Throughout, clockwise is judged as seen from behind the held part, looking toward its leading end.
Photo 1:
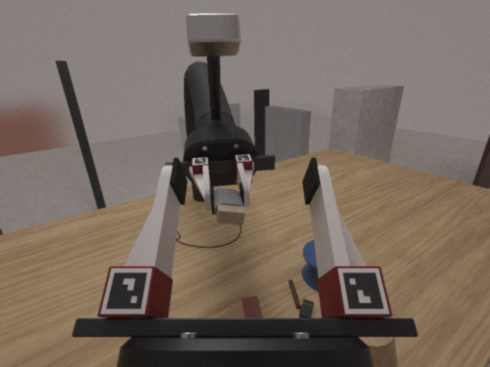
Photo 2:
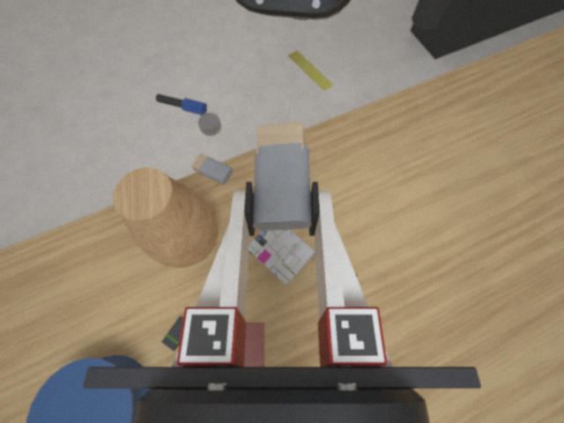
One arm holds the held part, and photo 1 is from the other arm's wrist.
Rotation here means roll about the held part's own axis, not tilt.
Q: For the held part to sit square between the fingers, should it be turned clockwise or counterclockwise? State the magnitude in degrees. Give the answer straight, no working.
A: 11.4 deg clockwise

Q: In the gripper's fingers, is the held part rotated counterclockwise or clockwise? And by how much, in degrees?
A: 11.4 deg counterclockwise
